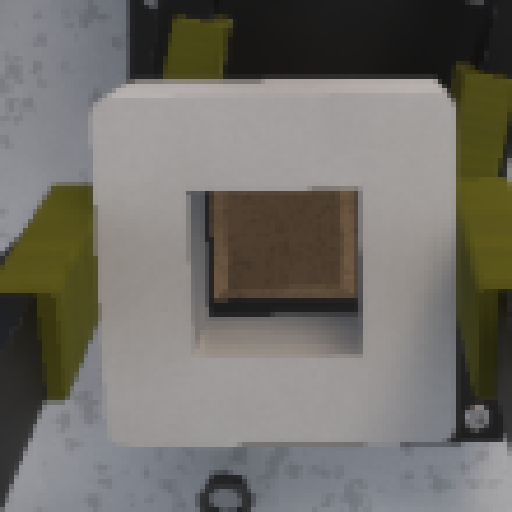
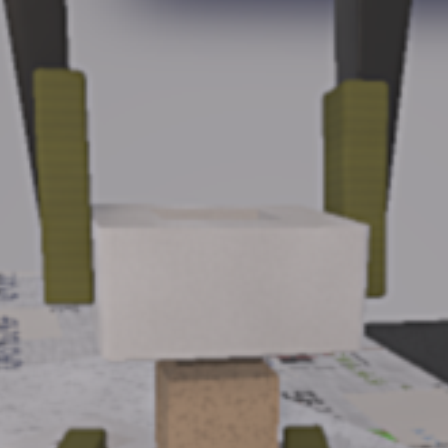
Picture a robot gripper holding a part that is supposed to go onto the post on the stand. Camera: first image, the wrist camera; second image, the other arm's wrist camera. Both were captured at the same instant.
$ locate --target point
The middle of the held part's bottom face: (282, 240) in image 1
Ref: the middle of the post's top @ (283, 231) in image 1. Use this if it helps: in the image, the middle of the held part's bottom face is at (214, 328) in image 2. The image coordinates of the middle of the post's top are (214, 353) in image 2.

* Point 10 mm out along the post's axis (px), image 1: (280, 247)
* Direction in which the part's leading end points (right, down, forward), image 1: [-0.04, -0.12, 0.99]
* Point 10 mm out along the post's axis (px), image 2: (214, 298)
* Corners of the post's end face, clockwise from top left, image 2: (166, 345), (246, 342), (266, 362), (178, 366)
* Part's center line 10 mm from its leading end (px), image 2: (214, 272)
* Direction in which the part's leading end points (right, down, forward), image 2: [-0.02, 0.96, 0.29]
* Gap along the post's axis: 4.4 mm
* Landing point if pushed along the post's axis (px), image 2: (214, 353)
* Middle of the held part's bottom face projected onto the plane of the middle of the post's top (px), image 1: (283, 233)

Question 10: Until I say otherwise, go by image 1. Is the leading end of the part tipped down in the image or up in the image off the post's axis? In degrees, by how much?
0°
